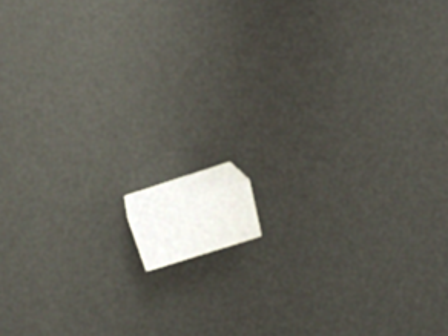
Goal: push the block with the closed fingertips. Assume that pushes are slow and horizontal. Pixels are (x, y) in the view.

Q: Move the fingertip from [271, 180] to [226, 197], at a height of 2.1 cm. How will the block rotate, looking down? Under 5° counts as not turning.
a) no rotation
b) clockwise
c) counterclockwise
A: a
